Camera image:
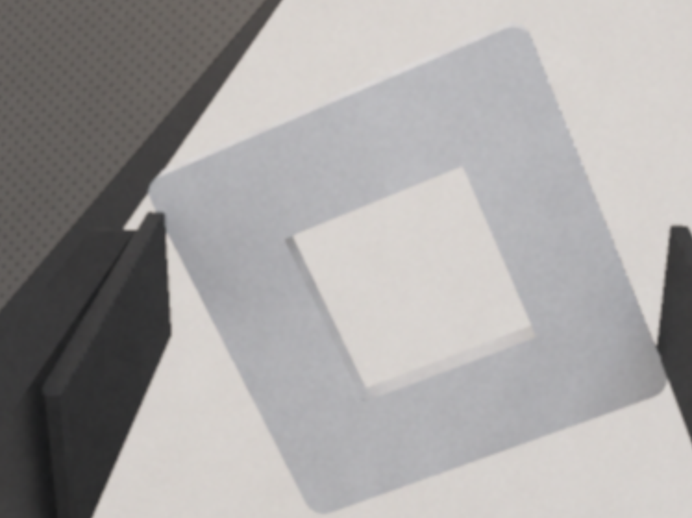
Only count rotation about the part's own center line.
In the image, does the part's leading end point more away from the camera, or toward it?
away
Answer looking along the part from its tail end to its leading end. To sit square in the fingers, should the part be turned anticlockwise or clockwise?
clockwise
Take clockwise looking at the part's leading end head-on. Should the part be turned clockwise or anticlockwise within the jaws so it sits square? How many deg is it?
anticlockwise, 25°
